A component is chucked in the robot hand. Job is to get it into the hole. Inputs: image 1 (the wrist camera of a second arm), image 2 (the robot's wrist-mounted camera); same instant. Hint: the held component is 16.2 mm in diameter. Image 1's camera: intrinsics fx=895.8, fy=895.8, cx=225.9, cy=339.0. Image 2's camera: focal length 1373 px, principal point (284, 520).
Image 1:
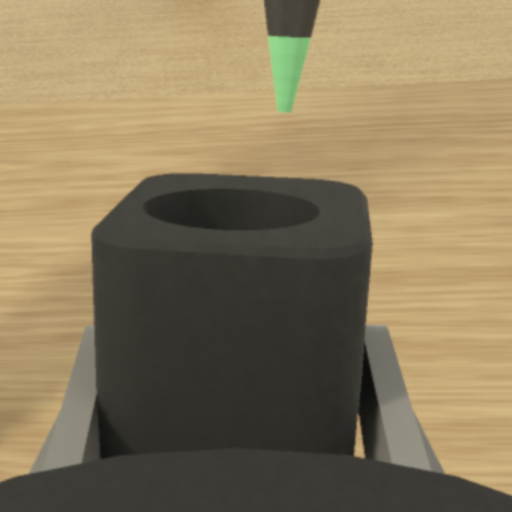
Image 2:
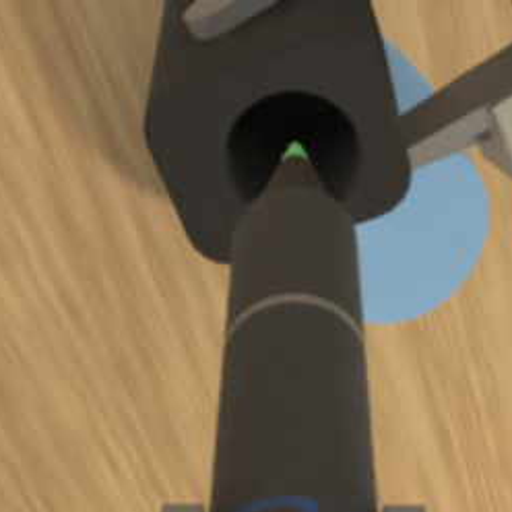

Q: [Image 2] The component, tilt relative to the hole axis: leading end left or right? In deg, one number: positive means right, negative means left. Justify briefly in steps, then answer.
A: Leading end at (295, 148)
50 mm back along its center line: (294, 308)
If it were straight, that would be at (304, 312)
The difference has a component of 9.7 px left
At about 8.39 px/mm, that's 9.7 / 8.39 = 1.2 mm
Its tail end leans asin(1.2 / 50) = 1° that way, so its leading end points right
Answer: 1
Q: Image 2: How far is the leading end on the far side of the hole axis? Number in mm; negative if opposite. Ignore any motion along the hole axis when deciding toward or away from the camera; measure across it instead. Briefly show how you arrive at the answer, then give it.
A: Image 2: leading end at (295, 148), hole at (292, 158)
Image 1: leading end at (284, 111), hole at (231, 207)
Let g be the gap along the axis, d the offset away from image 2's camera, and s the offset to the right in image 2
s ≈ 0.5 mm
In image 2 it looks -1.4 mm out along the axis: 0.38 g + 0.92 d = -1.4
In image 1 it looks 11.0 mm out along the axis: 0.97 g + 0.09 d - 0.21 s = 11.0
Solving: g = 12.1 mm, d = -6.5 mm
Answer: -6.5
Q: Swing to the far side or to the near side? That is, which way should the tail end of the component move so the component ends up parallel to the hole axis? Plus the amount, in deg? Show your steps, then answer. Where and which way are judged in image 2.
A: Leading end at (295, 148)
50 mm back along its center line: (294, 308)
If it were straight, that would be at (304, 312)
The difference has a component of 3.8 px to the near side
At about 7.44 px/mm, that's 3.8 / 7.44 = 0.5 mm
Its tail end leans asin(0.5 / 50) = 1° that way, so its leading end points to the far side
Answer: far side, 1°
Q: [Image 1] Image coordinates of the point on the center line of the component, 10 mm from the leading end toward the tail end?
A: (290, 19)
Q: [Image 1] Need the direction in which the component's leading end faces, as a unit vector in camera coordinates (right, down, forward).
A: [-0.04, 0.93, 0.35]
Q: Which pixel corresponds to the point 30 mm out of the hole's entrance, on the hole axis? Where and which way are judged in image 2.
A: (297, 242)
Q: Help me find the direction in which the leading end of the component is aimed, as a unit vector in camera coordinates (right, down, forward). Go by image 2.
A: [0.01, -0.60, 0.80]
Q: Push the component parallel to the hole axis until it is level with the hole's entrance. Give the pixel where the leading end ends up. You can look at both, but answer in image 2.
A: (293, 118)
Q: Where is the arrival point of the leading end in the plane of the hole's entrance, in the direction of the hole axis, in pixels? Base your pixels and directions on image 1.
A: (279, 214)
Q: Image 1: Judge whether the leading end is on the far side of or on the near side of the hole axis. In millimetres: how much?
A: near side, 2.8 mm
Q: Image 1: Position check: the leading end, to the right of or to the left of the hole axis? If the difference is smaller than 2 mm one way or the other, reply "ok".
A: right
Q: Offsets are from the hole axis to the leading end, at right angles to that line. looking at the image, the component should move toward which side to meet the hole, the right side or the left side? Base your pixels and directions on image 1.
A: the left side
